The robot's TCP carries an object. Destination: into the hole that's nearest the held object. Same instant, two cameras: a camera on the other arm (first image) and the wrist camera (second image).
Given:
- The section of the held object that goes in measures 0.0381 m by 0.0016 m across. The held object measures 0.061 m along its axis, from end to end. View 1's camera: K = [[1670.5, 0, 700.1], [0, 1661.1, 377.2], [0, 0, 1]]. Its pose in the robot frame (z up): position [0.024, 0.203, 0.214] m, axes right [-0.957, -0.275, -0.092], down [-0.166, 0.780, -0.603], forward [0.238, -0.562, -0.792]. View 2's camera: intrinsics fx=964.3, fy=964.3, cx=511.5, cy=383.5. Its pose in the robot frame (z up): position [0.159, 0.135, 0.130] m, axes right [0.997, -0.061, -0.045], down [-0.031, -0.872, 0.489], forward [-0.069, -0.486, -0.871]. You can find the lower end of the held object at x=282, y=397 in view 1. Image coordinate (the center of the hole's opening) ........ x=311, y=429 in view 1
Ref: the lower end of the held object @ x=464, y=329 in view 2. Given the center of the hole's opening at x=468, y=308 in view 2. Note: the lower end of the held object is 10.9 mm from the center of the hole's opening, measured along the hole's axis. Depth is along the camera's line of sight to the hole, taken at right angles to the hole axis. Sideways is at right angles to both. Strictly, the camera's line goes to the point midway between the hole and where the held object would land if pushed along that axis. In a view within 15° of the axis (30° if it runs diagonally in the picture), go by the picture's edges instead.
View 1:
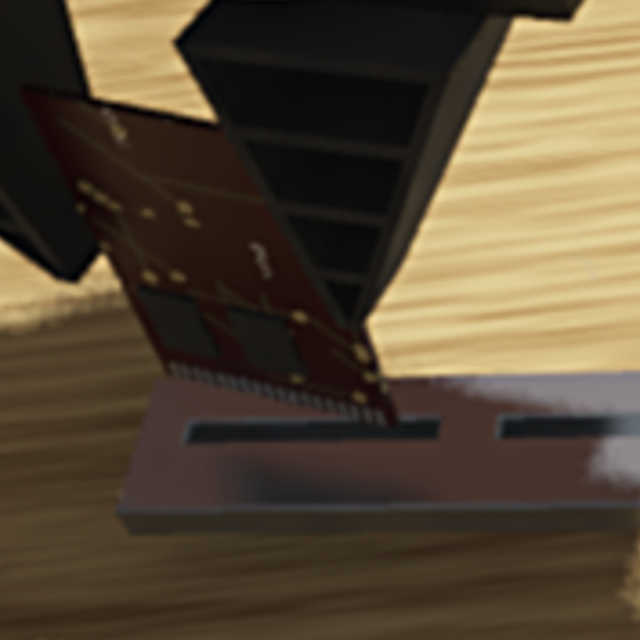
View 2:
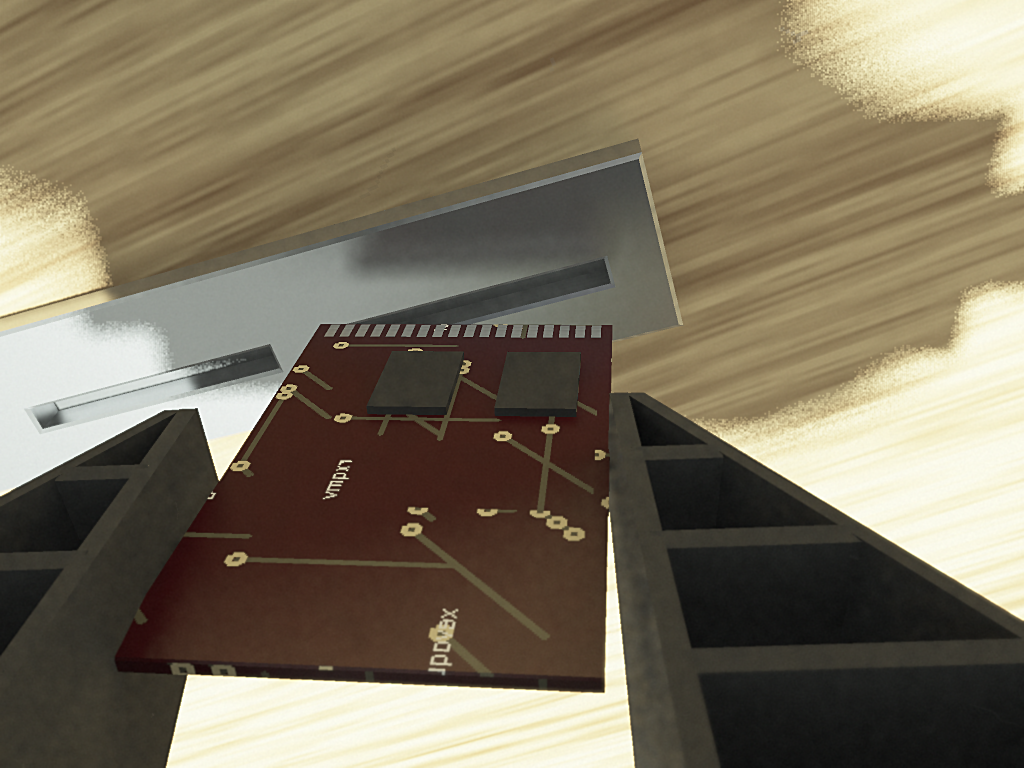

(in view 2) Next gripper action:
Swing the object's rear end 3.2° right, pivoting on its leading end. Turn it 14.3° counterclockwise, as seen from its rear end. Shift the object 0.2 cm away from the camera. Then guide it straight in.
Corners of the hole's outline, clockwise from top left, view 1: x=190, y=421, x=439, y=417, x=435, y=437, x=184, y=441
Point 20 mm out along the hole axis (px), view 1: x=274, y=351
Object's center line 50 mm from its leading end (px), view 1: x=183, y=173
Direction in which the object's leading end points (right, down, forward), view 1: [0.04, 0.58, 0.81]
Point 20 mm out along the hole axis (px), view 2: x=454, y=377
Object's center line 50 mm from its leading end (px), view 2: x=380, y=581
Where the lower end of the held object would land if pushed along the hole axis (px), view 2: x=471, y=294
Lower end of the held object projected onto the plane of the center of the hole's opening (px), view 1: x=302, y=439
